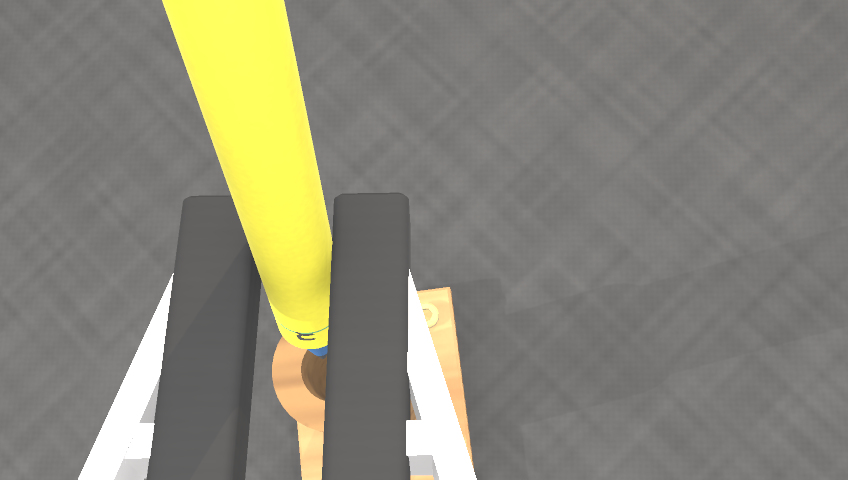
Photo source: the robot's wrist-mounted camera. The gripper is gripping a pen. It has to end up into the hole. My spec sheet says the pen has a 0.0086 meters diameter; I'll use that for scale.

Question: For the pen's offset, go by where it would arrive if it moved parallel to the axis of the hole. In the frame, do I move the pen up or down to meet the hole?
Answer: down
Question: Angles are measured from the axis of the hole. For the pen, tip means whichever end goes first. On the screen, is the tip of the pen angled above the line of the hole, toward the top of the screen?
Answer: No
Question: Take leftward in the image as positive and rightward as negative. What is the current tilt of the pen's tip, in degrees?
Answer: 3.9°
